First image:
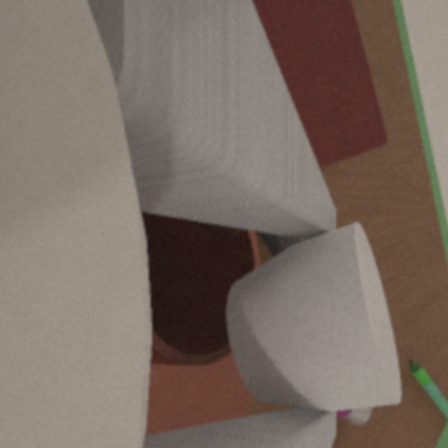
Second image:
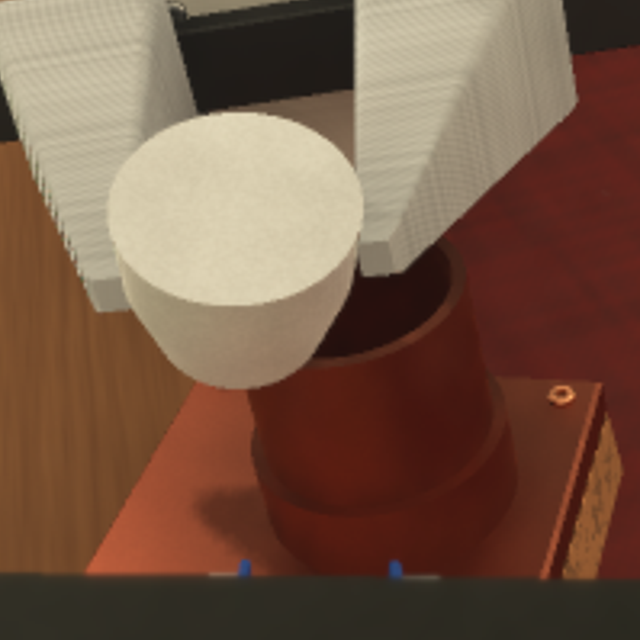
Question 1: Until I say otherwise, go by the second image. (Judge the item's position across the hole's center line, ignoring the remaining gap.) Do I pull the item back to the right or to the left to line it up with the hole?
right
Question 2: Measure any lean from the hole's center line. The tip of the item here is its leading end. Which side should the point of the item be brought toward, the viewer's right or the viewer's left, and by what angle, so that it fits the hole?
The viewer's right, 9°
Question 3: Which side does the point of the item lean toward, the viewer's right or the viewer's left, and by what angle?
The viewer's left, 9°
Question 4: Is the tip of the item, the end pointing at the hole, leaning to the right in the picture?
No
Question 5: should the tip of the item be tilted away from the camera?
no
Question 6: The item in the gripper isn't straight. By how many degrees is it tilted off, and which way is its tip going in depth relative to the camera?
19°, tip away from the camera
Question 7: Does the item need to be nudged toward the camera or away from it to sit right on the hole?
Away from it
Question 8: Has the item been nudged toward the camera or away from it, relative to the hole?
Toward it
